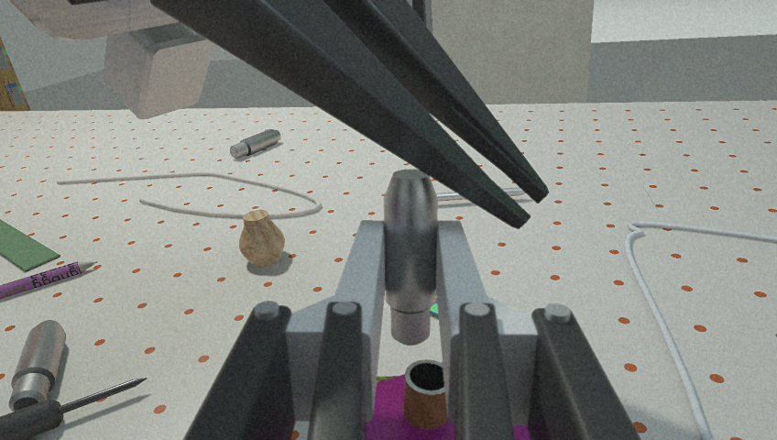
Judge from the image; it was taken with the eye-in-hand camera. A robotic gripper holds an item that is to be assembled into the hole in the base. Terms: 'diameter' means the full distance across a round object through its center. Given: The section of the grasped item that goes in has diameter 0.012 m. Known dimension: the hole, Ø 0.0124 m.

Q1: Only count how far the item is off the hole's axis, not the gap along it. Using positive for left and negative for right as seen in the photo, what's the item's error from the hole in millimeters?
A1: +6.9 mm
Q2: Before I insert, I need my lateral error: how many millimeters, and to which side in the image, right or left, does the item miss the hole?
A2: 6.9 mm, left
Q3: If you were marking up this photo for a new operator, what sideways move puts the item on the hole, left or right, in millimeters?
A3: Right, 6.9 mm
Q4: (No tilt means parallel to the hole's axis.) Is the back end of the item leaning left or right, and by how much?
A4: Left, 4°
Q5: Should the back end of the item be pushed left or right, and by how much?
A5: Right, 4°
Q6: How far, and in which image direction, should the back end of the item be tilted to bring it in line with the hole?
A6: 4° to the right
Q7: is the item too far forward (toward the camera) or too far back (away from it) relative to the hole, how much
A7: too far back, 2.6 mm
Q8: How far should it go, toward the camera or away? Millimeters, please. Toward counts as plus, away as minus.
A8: +2.6 mm
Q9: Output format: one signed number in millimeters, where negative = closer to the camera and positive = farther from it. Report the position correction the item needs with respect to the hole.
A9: -2.6
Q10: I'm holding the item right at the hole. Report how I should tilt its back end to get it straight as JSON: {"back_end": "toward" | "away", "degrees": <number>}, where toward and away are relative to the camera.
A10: {"back_end": "toward", "degrees": 4}
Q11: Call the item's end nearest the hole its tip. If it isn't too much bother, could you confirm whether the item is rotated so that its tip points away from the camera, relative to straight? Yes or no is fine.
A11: No
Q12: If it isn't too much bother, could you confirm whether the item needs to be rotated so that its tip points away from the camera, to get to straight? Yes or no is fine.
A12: Yes
